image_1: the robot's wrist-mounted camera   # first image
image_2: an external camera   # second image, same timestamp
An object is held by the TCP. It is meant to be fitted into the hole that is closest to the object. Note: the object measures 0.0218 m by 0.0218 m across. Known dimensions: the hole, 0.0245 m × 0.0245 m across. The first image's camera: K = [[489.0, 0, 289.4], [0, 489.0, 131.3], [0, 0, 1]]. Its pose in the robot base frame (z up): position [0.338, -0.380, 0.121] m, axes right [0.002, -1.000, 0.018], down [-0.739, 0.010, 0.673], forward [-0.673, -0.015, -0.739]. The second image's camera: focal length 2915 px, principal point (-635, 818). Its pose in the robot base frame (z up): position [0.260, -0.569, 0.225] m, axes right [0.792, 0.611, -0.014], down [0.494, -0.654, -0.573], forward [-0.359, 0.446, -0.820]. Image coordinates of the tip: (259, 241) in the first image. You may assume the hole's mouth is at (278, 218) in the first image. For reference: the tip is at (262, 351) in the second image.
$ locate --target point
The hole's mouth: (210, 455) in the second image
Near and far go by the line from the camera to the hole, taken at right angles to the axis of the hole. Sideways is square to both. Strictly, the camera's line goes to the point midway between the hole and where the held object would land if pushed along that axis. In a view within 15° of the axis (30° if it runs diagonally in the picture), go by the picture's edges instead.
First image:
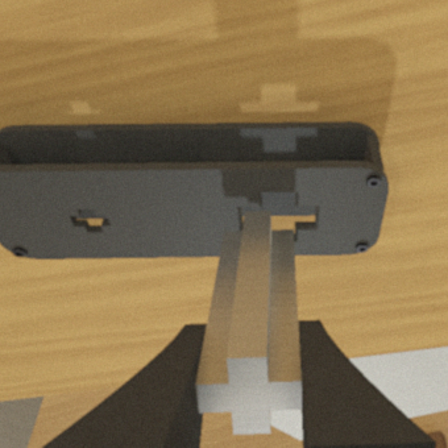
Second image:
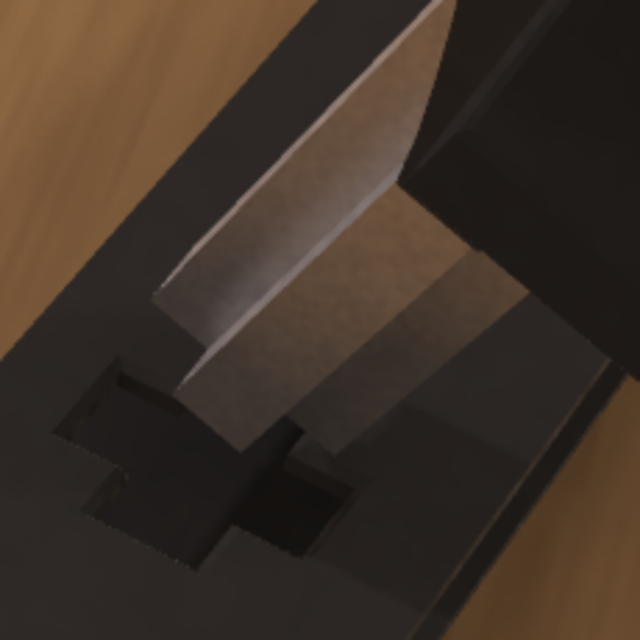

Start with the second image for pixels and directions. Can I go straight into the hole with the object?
No. Tilt the object's tail end 20° to the left and 6° further from the camera, pivoting on its tip. Move the object 1.4 mm to the left and 6.0 mm nearer to the camera. Then guide it straight in.

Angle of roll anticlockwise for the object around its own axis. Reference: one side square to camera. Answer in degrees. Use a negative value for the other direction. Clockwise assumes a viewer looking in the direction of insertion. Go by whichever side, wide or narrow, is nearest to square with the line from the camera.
7

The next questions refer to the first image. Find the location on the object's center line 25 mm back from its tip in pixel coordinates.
(256, 294)

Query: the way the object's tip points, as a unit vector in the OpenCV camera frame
[-0.02, -0.37, 0.93]

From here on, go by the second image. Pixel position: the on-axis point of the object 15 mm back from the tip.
(355, 264)

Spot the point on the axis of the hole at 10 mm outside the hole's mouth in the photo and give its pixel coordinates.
(235, 381)

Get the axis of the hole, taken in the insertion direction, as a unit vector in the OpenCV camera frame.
[0.01, 0.57, 0.82]

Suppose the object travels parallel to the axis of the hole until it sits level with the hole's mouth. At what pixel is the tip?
(240, 416)

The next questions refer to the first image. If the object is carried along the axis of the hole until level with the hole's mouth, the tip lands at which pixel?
(260, 219)
